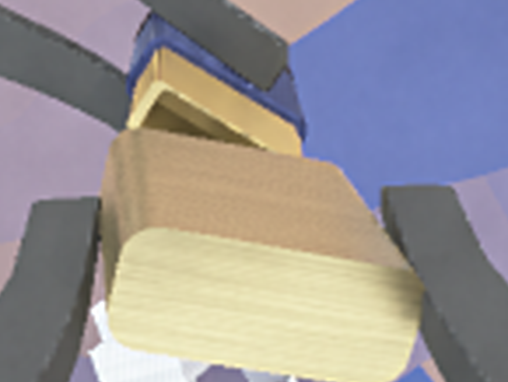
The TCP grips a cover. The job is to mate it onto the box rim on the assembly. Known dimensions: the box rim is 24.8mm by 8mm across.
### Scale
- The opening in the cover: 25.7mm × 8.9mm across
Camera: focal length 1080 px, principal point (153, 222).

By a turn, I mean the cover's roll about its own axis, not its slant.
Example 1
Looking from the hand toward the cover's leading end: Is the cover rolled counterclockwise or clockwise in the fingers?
Clockwise
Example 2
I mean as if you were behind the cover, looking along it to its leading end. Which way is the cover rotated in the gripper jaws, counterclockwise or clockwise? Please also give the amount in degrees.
Clockwise, 15°
